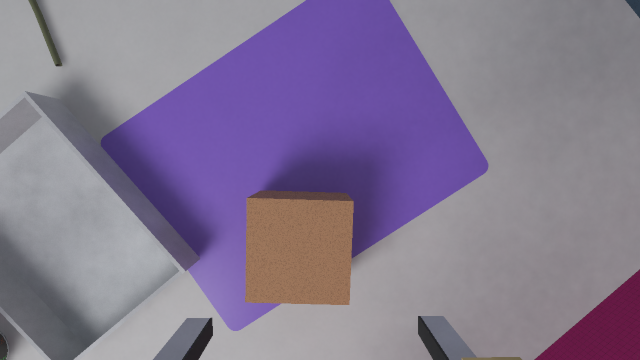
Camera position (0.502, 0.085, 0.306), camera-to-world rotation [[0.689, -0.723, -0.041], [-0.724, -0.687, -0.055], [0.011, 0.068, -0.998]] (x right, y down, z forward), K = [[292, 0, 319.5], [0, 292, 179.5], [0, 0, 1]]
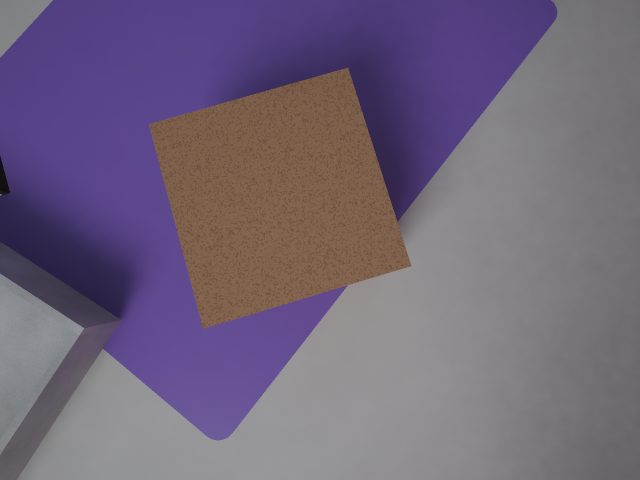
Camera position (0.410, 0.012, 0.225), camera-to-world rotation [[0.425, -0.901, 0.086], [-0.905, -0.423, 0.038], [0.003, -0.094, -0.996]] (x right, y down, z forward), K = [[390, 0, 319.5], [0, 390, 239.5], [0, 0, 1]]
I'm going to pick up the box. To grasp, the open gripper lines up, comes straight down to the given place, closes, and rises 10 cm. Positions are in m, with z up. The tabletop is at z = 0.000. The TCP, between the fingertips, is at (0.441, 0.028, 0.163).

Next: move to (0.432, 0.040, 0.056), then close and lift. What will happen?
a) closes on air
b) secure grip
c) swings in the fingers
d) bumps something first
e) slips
b
